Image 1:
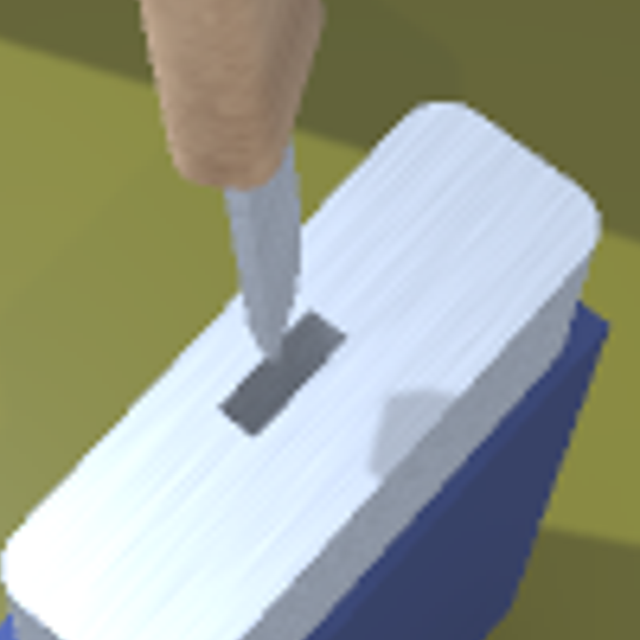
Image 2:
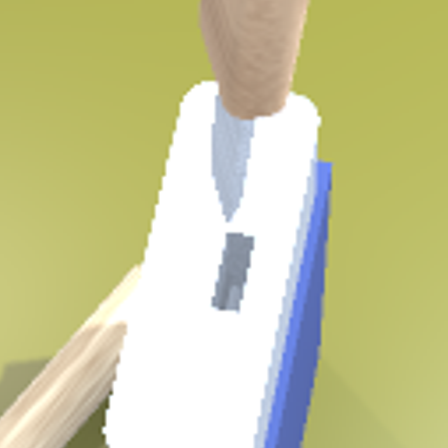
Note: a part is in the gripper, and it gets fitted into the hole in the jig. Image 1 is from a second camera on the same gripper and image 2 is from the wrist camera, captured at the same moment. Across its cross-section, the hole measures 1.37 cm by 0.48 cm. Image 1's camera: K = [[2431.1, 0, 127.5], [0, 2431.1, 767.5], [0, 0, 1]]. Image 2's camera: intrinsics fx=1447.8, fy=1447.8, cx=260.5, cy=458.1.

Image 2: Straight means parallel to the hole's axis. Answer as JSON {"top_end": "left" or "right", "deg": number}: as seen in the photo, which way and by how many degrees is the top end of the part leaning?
{"top_end": "right", "deg": 6}
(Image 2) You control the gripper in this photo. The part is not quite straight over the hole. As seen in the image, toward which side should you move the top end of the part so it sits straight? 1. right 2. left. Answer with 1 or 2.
2
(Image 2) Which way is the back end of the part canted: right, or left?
It's canted right.
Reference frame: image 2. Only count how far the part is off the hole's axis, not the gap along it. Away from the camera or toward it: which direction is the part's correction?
Toward the camera.
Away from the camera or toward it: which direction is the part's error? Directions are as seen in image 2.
Away from the camera.
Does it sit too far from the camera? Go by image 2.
Yes.
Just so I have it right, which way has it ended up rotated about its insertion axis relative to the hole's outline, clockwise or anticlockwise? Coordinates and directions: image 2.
Anticlockwise
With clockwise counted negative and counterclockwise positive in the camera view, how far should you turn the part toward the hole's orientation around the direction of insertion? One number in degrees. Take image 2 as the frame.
-26°
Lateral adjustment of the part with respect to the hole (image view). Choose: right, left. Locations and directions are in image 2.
Right
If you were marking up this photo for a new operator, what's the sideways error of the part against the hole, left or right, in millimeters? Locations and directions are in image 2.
Left, 1 mm
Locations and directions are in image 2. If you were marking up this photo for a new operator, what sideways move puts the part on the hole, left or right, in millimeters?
Right, 1 mm
